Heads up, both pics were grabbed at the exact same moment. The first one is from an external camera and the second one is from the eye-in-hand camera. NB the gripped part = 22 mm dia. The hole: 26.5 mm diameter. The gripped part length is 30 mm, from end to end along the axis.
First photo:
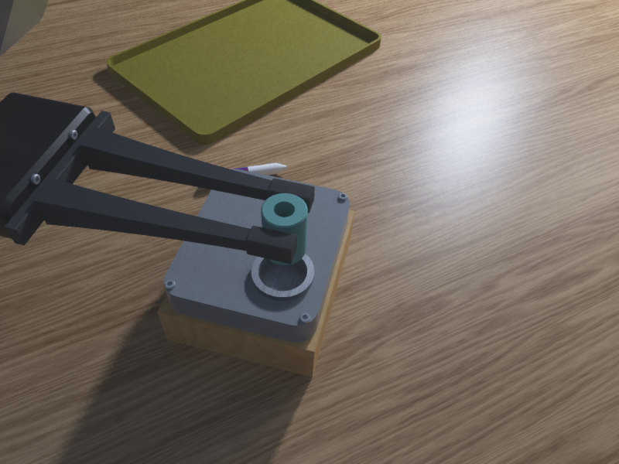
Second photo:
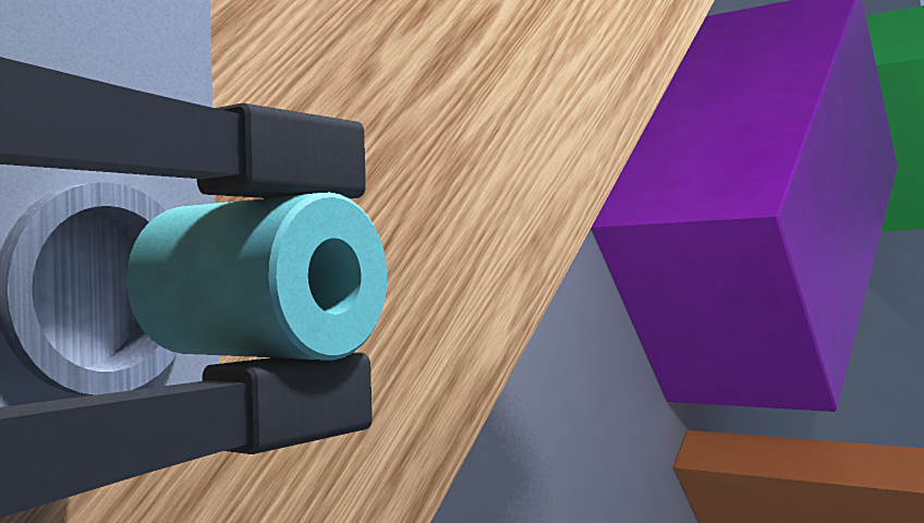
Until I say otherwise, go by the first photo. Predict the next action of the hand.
It's lined up and straight, so slide it straight in.
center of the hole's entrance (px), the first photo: (282, 270)
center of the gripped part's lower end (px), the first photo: (284, 247)
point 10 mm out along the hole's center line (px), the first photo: (282, 259)
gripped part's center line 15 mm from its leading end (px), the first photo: (284, 229)
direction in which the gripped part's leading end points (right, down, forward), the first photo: [-0.03, 0.64, 0.77]
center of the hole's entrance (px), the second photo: (110, 288)
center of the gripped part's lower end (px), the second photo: (191, 280)
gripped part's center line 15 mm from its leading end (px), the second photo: (259, 278)
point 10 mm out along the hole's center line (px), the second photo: (149, 287)
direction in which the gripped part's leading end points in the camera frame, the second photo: [-0.81, 0.03, 0.59]
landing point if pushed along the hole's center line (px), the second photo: (115, 282)
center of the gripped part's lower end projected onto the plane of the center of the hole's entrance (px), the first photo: (284, 269)

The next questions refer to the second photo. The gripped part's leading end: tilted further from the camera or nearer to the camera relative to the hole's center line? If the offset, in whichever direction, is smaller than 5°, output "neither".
neither
